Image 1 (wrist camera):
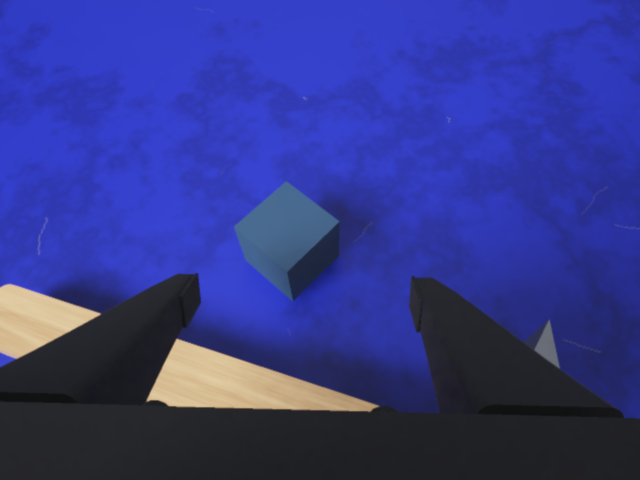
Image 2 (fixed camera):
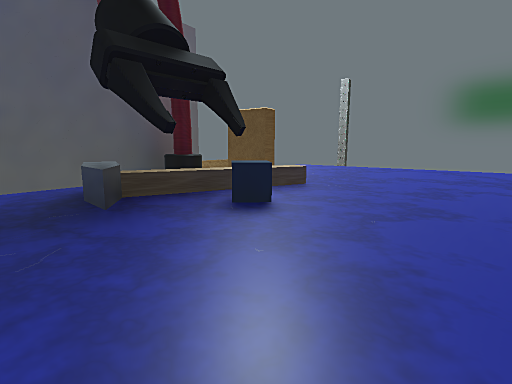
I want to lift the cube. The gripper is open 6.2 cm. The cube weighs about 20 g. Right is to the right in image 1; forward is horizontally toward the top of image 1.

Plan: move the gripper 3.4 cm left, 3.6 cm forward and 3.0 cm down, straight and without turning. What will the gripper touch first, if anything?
The cube

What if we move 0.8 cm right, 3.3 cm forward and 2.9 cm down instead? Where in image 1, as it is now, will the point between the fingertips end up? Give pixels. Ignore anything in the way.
(330, 240)

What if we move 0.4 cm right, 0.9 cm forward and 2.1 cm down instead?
(321, 290)

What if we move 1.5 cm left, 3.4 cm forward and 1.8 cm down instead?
(267, 223)

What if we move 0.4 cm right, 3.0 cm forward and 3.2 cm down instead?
(321, 249)

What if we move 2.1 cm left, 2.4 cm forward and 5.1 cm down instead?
(261, 285)

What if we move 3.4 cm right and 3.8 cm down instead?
(403, 330)

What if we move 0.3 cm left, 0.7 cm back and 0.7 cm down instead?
(294, 320)
